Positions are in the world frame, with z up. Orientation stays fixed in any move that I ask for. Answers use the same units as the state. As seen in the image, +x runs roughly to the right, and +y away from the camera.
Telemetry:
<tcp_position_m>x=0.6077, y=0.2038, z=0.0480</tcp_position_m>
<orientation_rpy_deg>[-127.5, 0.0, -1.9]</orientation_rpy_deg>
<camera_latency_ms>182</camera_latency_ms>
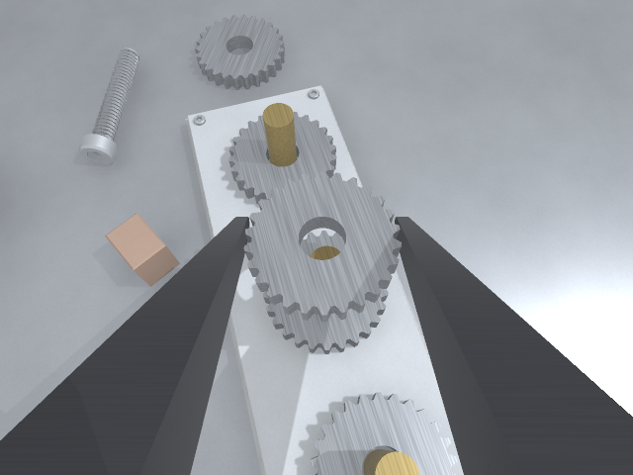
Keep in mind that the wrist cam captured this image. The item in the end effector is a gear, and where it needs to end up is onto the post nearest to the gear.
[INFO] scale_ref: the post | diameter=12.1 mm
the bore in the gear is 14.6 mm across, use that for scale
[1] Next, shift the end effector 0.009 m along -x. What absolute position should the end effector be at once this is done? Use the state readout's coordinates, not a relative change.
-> x=0.5987, y=0.2038, z=0.0480
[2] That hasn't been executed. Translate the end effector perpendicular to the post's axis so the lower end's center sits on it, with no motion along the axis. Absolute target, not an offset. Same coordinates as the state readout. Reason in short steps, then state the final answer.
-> Now at x=0.6077, y=0.2038, z=0.0480
Move by x=0.0014, y=-0.0028, z=0.0000
x: 0.6077 + 0.0014 = 0.6091
y: 0.2038 - 0.0028 = 0.2010
z: 0.0480 + 0.0000 = 0.0480
Final answer: x=0.6091, y=0.2010, z=0.0480
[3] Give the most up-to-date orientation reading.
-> [-127.5, 0.0, -1.9]
